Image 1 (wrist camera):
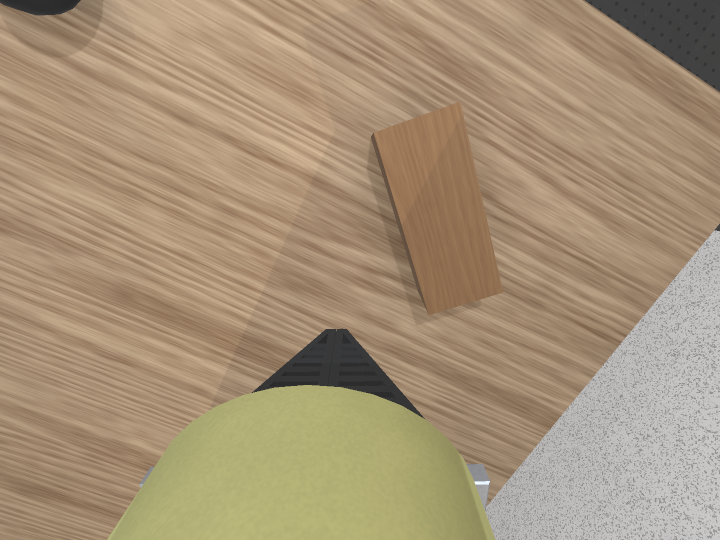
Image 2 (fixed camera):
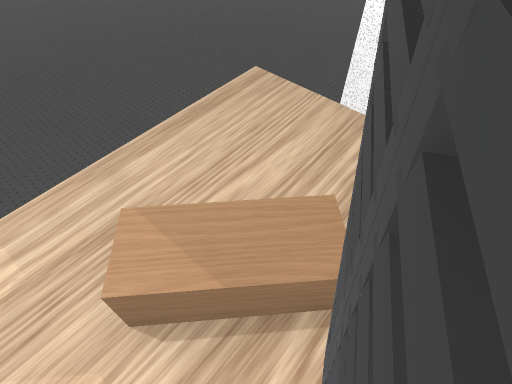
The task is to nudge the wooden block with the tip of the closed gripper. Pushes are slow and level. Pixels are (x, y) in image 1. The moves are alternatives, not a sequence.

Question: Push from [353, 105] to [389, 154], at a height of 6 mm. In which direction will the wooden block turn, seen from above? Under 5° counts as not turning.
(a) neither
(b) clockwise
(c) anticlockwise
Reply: a

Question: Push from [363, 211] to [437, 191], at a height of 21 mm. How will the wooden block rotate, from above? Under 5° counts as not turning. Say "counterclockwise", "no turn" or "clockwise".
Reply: clockwise

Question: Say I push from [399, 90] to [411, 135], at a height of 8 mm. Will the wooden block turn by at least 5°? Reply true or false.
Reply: false

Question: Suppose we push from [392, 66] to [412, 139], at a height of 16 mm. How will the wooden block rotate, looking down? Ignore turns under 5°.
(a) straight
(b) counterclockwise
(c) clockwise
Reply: a
